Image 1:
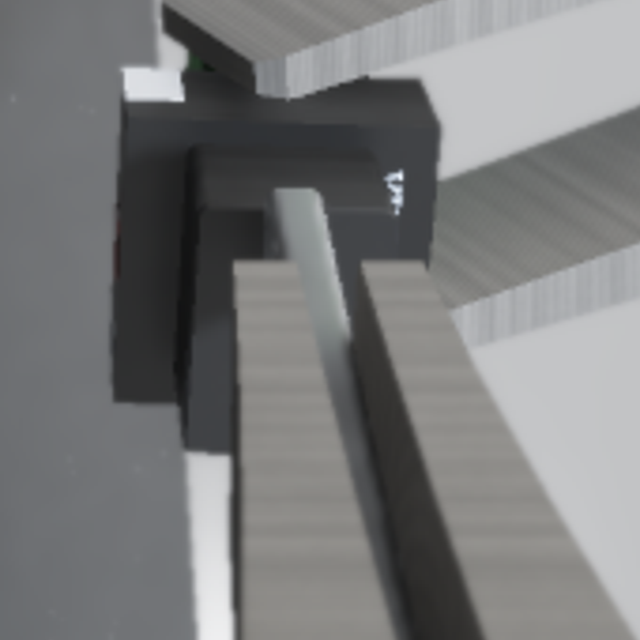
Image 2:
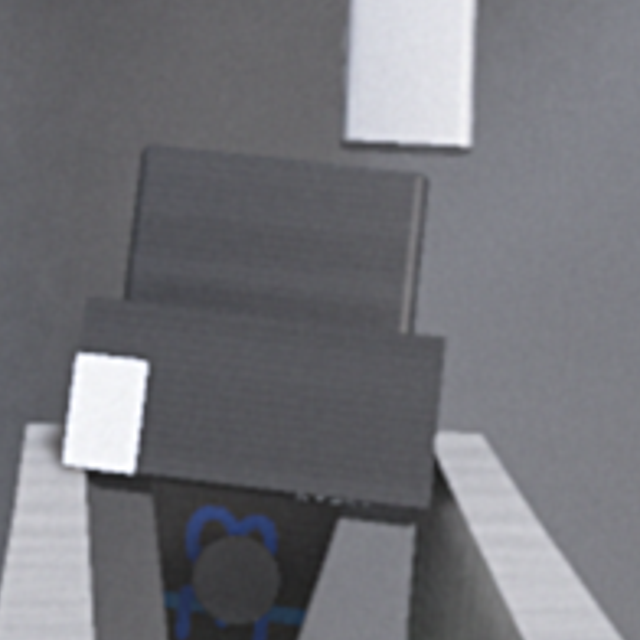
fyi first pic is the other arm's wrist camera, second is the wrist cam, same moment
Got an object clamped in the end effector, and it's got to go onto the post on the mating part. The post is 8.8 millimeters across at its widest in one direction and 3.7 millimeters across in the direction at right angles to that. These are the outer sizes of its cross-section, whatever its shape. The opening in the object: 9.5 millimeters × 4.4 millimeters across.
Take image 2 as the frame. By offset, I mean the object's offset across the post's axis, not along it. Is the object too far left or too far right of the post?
left

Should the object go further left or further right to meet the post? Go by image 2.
right

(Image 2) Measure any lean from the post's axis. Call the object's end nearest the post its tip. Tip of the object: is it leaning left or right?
Right.

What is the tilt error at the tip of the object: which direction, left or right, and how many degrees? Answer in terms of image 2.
Right, 3.7°
